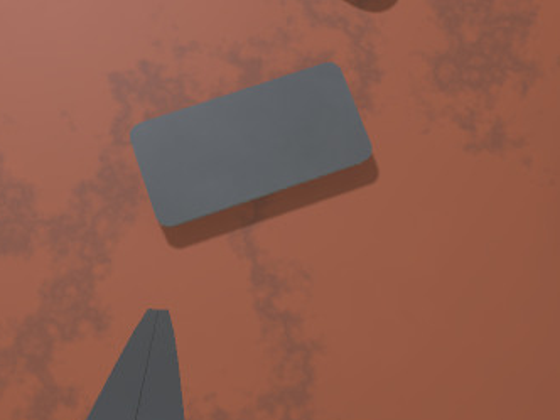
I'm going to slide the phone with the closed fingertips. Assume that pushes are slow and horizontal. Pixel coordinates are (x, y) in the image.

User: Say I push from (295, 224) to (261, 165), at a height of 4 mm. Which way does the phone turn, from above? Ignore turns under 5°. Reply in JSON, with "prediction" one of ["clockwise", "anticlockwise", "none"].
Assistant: {"prediction": "none"}
